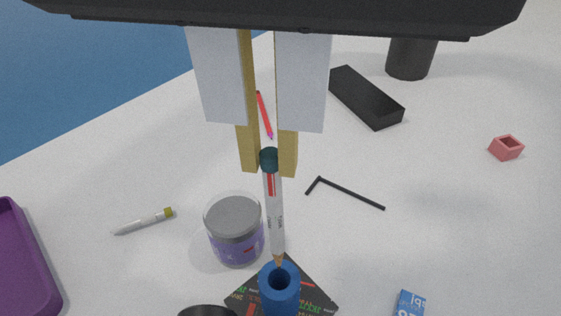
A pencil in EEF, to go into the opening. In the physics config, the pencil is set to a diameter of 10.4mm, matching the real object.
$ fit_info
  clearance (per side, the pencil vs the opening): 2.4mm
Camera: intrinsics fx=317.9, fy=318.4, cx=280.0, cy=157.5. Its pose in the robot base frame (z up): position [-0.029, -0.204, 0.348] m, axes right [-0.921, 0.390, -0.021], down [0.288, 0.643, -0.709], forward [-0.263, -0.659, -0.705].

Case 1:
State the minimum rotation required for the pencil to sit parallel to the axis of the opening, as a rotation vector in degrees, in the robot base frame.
[-7, 1, 0]

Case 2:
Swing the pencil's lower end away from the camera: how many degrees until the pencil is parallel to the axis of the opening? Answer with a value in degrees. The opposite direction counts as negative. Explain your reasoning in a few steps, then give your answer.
If it were straight, the pencil would be seen about 26° from end-on
It's seen about 33° from end-on
Its top leans 33 - 26 = 7° further from the camera, so its lower end points nearer to the camera
Answer: 7

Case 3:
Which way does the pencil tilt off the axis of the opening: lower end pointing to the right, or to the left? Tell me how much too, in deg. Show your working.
Lower end at (279, 269)
50 mm back along its center line: (275, 218)
If it were straight, that would be at (276, 226)
The difference has a component of 1.4 px to the left
At about 1.82 px/mm, that's 1.4 / 1.82 = 0.8 mm
Its top leans asin(0.8 / 50) = 1° that way, so its lower end points to the right
Answer: Right, 1°

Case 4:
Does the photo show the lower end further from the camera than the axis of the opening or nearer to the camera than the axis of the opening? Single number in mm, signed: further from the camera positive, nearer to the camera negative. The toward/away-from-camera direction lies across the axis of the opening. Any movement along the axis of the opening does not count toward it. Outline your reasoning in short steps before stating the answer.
Lower end at (279, 269), opening at (279, 278)
Gap along the axis ≈ 10.7 mm
Pushed straight in, it lands at (279, 276)
Its miss has a component of 1.7 px further from the camera
Scale that way ≈ 1.44 px/mm
Offset = 1.7 / 1.44 = 1.2 mm
Answer: 1.2

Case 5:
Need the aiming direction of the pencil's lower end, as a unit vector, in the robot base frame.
[0.02, 0.12, -0.99]
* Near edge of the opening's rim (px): (279, 289)
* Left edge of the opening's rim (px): (267, 279)
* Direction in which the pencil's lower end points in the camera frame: [0.04, 0.79, 0.62]
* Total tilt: 7°
